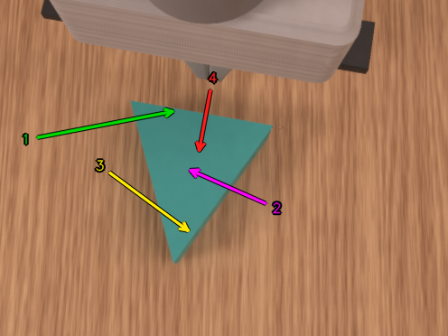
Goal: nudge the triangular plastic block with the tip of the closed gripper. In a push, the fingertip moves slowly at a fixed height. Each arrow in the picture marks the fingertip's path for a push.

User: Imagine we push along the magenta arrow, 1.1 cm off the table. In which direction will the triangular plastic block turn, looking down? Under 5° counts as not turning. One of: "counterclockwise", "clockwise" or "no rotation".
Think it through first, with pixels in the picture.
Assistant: The push goes from (265, 203) to (190, 170).
In the picture, it goes mostly left.
The center of mass is at (193, 167).
The push's line passes through the center of mass.
Pushing left, through the center of mass, slides it with almost no turn.
Answer: no rotation
